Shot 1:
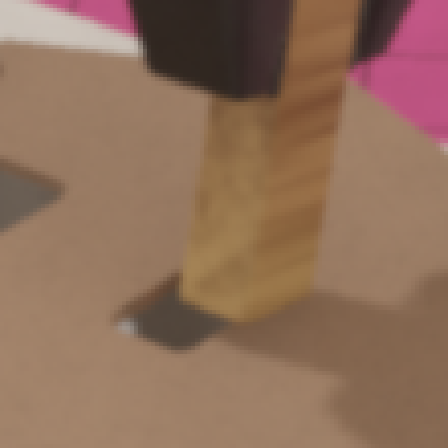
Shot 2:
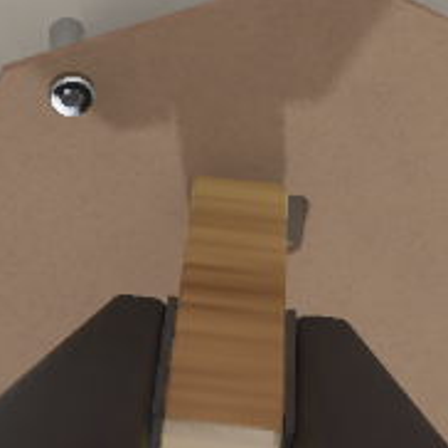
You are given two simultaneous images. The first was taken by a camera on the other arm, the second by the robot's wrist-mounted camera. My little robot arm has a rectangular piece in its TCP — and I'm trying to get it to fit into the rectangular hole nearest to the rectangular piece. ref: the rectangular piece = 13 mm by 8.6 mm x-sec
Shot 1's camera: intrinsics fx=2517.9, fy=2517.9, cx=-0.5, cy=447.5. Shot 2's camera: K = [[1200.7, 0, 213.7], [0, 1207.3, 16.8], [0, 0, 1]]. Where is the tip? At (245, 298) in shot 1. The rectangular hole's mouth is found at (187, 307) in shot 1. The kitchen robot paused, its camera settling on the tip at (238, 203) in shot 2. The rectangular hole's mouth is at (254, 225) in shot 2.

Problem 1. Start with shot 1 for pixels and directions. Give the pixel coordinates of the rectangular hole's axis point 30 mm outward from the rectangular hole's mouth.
(190, 47)
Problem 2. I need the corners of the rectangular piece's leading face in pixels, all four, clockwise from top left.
(176, 299), (245, 271), (313, 296), (245, 326)
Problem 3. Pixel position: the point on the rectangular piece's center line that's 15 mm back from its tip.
(267, 162)
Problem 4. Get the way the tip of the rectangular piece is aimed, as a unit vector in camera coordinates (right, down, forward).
[-0.10, 0.90, 0.43]
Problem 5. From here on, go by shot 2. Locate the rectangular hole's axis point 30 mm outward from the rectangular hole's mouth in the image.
(297, 385)
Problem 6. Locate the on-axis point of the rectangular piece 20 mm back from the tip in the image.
(230, 302)
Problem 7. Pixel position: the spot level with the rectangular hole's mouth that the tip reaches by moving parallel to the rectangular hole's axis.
(236, 196)
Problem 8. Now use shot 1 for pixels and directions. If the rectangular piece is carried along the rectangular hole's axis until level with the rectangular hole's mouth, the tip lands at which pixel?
(245, 310)
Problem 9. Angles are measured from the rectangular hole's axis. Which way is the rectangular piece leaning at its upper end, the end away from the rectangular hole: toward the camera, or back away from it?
Back away from it
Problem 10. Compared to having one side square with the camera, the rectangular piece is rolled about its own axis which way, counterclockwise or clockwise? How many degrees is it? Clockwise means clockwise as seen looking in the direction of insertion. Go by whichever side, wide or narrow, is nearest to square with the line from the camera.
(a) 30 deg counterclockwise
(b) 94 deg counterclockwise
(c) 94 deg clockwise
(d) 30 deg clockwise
d
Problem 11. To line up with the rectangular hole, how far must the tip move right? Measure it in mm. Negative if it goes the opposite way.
-6.1
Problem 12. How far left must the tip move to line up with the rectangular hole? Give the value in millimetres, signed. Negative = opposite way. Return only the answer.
6.1
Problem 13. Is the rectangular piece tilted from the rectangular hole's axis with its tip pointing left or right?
left
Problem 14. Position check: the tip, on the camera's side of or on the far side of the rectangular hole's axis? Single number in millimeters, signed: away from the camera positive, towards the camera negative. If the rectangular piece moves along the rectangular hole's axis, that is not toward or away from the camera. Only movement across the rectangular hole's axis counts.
-0.4
